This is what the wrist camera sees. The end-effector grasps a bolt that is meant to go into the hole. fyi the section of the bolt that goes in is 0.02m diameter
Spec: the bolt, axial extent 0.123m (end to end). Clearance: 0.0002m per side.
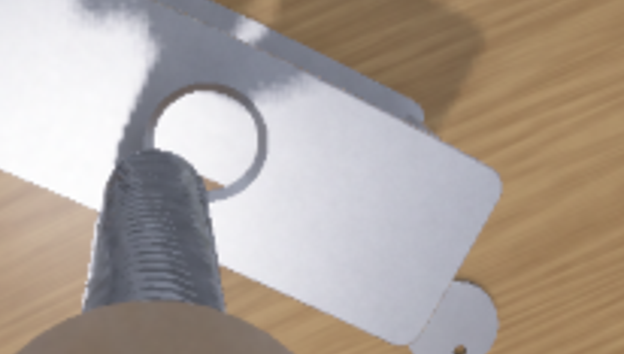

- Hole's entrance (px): [206, 143]
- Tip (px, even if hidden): [154, 197]
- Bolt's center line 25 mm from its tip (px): [154, 236]
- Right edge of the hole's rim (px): [258, 144]
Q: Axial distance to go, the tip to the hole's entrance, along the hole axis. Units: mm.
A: Unclear from nearly end-on: about 6 to 29 mm. A look from the side would settle it.
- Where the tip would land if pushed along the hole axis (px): [154, 182]
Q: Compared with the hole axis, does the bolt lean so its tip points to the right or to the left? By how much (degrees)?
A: 0°
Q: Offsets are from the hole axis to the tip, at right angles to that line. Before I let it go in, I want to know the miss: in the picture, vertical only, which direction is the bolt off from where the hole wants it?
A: Down
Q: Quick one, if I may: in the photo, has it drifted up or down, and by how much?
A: Down, 8.1 mm
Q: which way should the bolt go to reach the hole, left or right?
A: right
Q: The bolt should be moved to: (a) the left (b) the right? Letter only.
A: b
